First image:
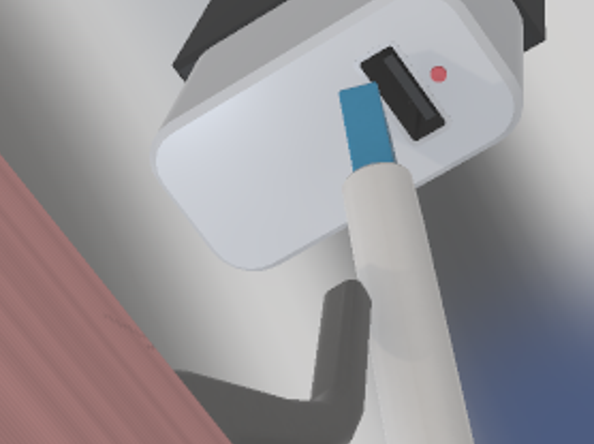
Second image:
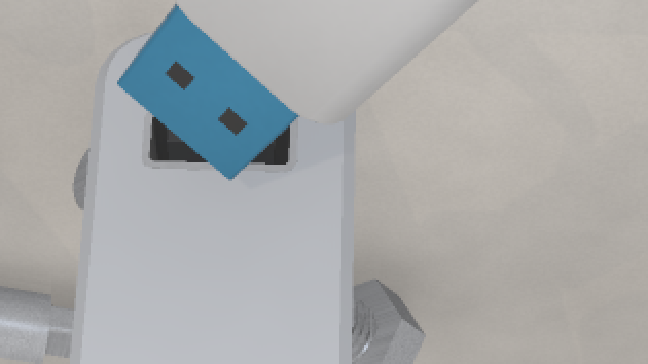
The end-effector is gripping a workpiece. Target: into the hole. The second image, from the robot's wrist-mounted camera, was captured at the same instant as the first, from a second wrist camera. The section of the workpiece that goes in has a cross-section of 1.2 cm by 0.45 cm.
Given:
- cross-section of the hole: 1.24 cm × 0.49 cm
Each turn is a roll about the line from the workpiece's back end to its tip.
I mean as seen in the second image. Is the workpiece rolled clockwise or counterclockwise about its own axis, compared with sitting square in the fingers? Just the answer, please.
Clockwise
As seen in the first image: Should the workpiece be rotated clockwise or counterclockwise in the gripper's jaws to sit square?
Counterclockwise
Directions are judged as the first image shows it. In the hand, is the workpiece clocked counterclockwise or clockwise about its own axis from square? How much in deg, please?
24.8 degrees clockwise
